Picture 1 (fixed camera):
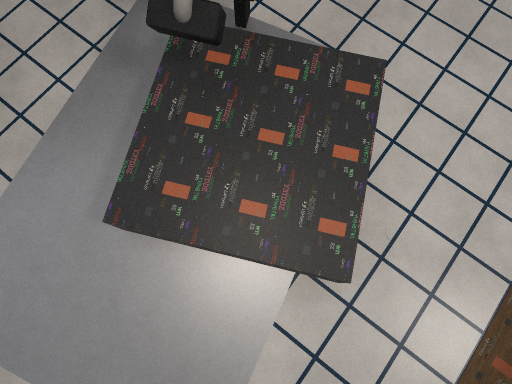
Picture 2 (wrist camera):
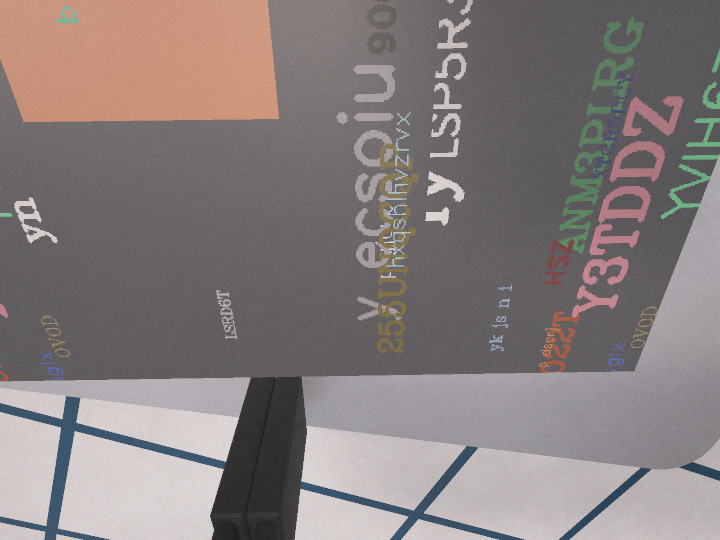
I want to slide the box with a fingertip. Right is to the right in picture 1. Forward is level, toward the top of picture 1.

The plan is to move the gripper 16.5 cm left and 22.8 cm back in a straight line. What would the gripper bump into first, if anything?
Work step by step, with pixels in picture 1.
Path of the gripper's tip: (242, 20) to (70, 214)
Height above the table: 0.5 cm to 0.5 cm
After 3.9 cm, a finger hits the box at (212, 24).
Answer: The box
